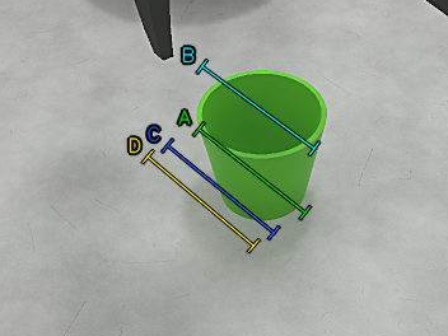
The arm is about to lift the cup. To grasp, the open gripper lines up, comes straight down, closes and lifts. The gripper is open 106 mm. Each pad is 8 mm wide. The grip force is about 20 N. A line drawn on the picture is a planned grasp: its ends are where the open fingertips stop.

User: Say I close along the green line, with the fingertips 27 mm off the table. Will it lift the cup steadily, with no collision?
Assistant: Yes
